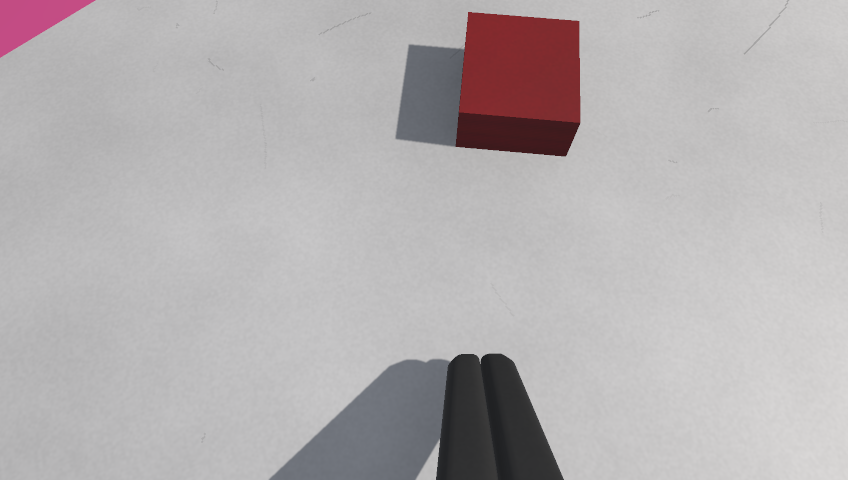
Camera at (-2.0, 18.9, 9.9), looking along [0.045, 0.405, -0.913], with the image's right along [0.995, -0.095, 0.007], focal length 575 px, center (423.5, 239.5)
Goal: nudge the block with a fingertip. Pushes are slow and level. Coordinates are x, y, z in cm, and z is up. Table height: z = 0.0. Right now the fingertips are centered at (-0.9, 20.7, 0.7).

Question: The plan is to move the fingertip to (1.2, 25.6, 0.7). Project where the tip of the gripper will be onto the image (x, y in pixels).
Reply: (553, 106)

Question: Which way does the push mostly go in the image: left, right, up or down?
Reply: up

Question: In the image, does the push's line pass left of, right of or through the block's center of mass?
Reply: Right of it

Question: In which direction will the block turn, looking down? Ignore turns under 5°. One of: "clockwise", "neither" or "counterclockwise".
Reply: counterclockwise
